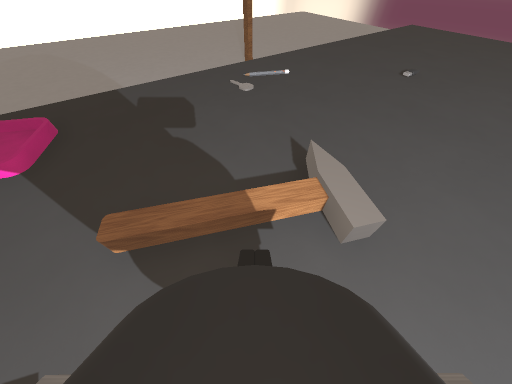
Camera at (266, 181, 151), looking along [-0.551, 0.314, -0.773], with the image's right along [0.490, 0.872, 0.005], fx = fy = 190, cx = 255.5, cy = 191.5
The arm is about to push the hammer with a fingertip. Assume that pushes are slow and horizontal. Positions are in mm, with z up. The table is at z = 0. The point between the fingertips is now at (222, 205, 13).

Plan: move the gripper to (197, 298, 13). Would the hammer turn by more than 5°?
Yes

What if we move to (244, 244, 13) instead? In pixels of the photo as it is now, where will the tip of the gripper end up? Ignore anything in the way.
(317, 258)

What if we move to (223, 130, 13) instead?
(147, 319)
